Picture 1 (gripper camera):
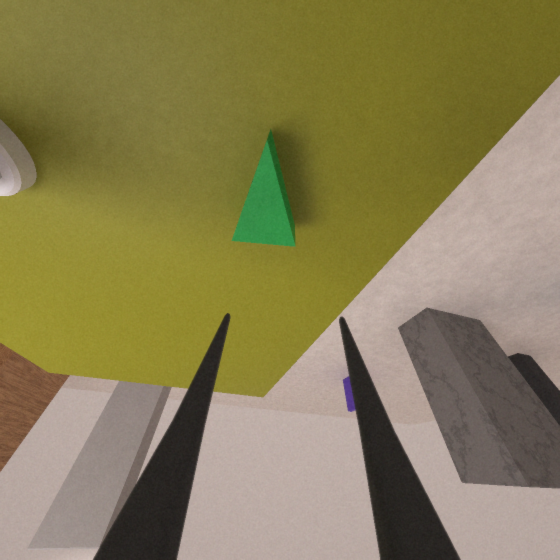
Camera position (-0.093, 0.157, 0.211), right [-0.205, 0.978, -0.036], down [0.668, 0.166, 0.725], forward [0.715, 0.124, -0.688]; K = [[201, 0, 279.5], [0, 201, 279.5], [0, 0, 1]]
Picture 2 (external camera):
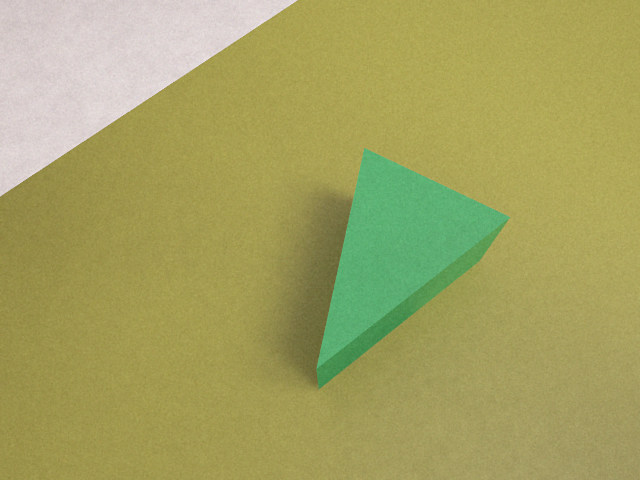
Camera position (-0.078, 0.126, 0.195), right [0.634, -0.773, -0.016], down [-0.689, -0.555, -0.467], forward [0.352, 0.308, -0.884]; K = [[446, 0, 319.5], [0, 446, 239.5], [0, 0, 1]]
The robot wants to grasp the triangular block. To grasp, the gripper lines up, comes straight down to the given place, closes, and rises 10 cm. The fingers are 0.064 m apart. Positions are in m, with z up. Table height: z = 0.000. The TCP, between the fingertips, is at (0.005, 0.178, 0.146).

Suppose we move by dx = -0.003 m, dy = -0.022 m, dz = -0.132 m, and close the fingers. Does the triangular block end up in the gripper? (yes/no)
yes
